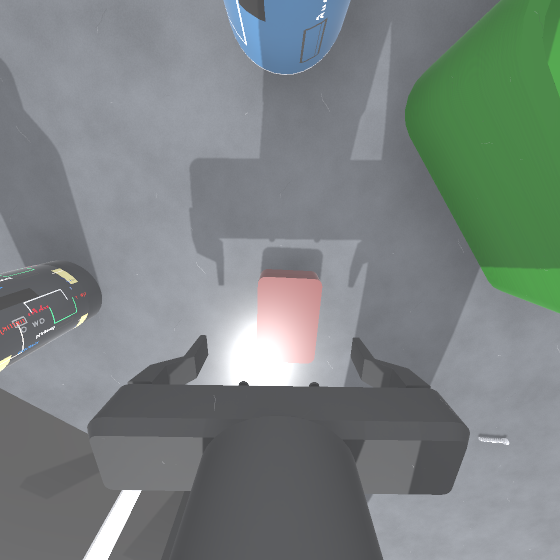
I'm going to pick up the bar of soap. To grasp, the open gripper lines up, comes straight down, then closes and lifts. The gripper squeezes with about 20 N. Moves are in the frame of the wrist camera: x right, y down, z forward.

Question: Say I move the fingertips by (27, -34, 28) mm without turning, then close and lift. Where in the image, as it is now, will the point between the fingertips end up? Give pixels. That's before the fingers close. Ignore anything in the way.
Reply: (310, 296)

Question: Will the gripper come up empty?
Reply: No
